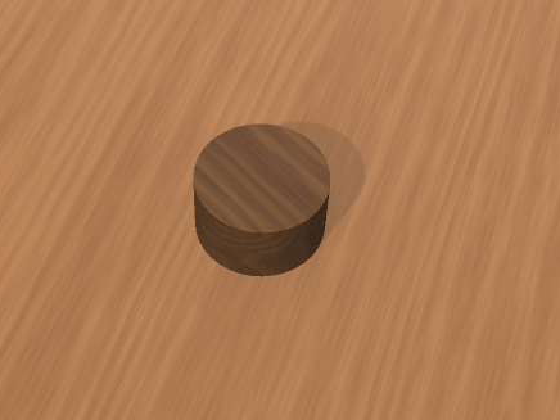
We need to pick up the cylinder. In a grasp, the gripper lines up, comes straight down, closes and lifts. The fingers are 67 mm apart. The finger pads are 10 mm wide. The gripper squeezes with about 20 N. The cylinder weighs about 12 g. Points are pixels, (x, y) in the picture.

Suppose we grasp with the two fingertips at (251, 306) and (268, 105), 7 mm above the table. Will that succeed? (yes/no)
yes
